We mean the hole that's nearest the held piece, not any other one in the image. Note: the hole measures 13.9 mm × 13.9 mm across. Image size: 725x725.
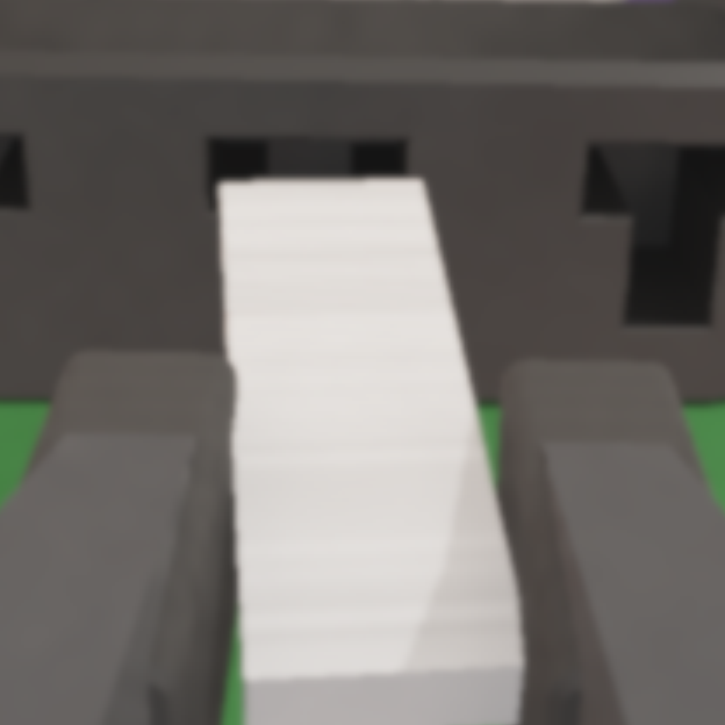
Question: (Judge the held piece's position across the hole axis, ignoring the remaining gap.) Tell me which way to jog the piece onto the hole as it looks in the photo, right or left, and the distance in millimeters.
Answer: Left, 0.9 millimeters
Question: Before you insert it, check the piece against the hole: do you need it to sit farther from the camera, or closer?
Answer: Farther
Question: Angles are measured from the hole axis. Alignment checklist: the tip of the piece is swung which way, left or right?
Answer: left
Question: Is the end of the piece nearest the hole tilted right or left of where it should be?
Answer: left
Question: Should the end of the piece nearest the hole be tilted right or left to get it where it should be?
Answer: right
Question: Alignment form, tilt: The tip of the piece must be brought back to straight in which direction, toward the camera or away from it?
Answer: The tip must be brought back 11° away from the camera.
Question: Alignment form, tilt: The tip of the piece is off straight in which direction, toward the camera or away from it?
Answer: The tip is off straight by 11° toward the camera.
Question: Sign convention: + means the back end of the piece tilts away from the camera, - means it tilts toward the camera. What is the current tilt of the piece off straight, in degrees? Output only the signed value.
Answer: +11
